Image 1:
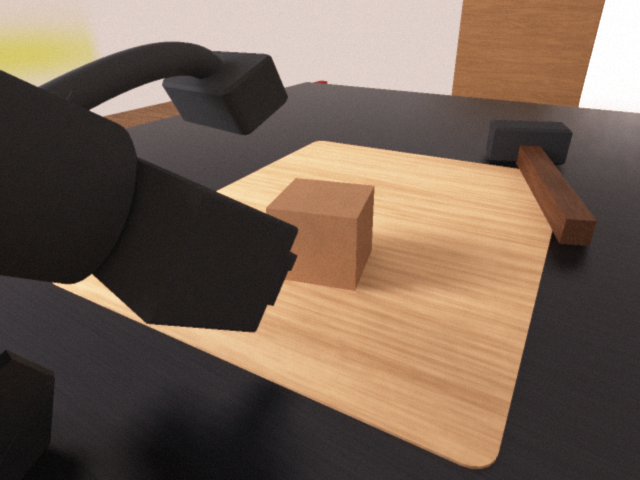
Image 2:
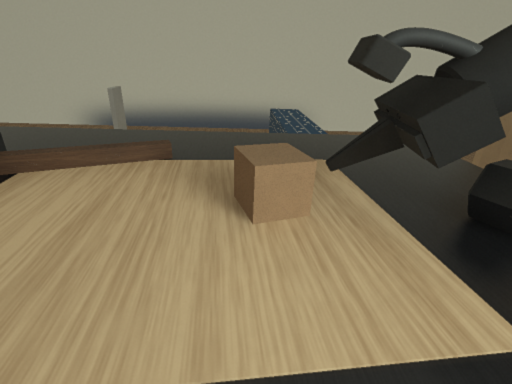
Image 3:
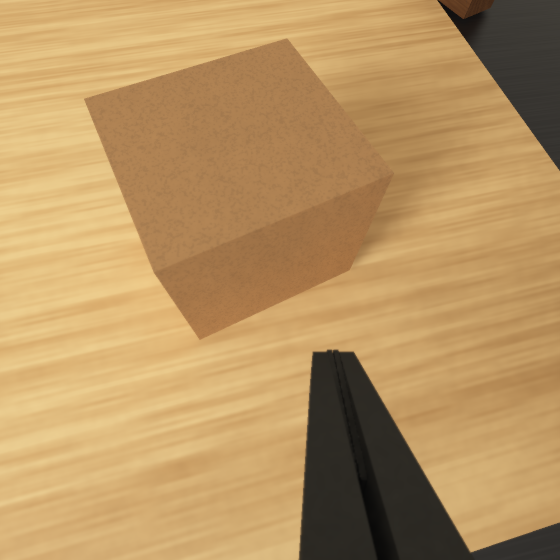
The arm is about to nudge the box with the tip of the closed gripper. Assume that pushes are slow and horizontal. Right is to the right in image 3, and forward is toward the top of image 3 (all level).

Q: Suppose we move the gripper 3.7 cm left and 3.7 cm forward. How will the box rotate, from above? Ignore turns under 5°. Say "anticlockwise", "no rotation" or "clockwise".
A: clockwise

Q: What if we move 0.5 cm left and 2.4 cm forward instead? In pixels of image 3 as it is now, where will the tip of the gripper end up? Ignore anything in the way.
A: (306, 274)

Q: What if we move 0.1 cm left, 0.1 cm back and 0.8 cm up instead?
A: (330, 361)
